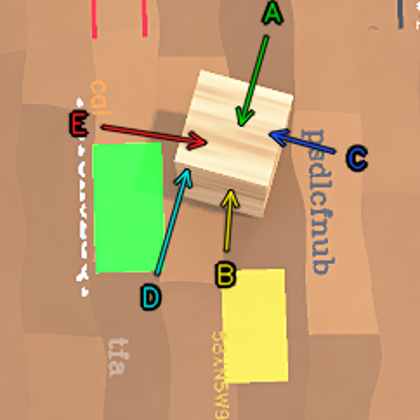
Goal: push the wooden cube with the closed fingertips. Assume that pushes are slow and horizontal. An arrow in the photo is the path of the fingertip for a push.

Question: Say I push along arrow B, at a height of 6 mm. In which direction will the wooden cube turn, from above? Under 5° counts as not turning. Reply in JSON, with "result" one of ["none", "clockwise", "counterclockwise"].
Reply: {"result": "none"}

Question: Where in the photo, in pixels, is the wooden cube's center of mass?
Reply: (233, 149)

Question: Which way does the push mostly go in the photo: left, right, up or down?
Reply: up

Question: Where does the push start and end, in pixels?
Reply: From (226, 250) to (231, 191)
